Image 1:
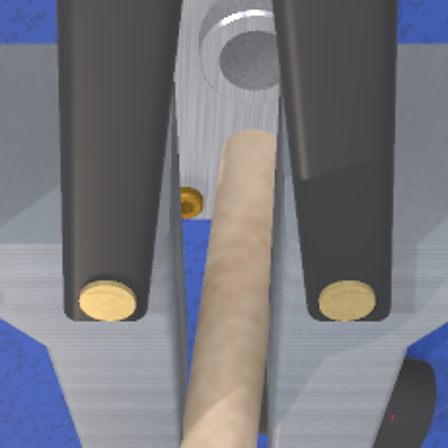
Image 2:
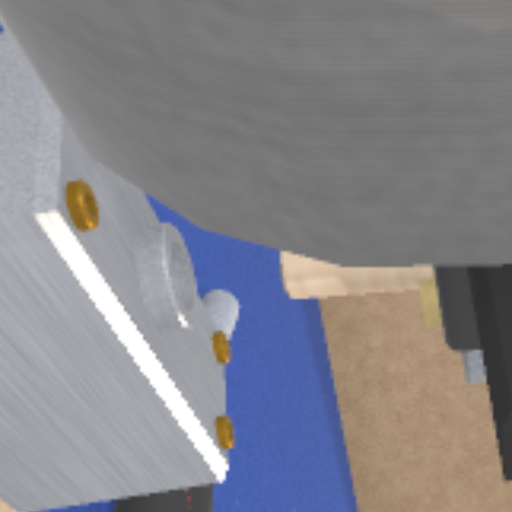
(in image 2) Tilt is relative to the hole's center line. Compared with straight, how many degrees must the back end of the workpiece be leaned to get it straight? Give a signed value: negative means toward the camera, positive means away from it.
+5.4°

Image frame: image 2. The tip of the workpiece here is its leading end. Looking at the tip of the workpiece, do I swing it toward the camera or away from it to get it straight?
Toward

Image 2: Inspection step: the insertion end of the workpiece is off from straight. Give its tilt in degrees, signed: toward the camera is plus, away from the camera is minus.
-5.4°

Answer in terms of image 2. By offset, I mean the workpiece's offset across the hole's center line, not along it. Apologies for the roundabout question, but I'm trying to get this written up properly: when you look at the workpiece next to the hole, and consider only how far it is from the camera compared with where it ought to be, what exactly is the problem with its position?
It's too far from the camera

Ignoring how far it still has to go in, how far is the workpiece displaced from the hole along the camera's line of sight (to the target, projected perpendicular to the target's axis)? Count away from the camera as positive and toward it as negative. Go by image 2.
+1.2 mm

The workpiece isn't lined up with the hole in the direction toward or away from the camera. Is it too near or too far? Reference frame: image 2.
Too far

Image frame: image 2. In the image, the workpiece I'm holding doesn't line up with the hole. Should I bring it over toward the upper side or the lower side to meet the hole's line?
upper

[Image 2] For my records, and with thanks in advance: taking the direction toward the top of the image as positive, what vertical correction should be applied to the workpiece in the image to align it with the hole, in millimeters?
+1.0 mm

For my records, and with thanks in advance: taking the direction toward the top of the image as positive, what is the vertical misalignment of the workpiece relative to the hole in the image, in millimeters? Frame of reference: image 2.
-1.0 mm
